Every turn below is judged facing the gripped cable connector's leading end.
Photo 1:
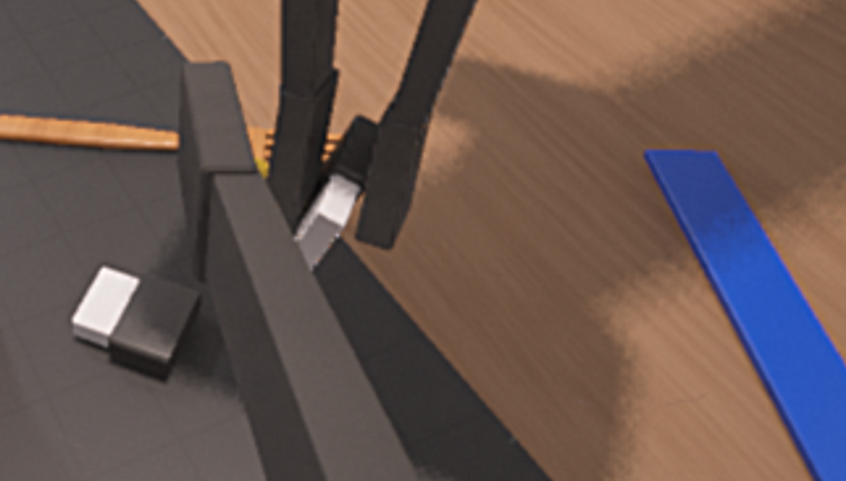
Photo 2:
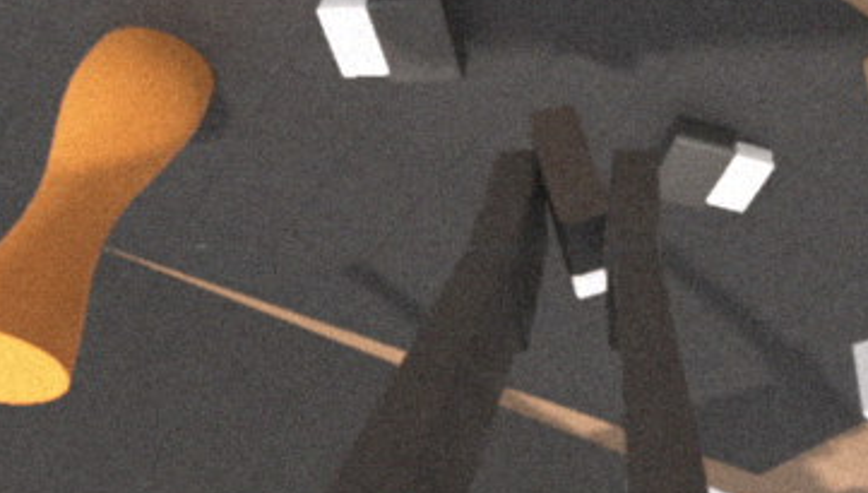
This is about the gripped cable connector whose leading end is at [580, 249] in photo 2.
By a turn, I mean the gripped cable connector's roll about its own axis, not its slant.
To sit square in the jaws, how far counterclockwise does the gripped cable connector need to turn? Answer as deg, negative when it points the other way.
+18
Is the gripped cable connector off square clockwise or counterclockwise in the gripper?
Clockwise
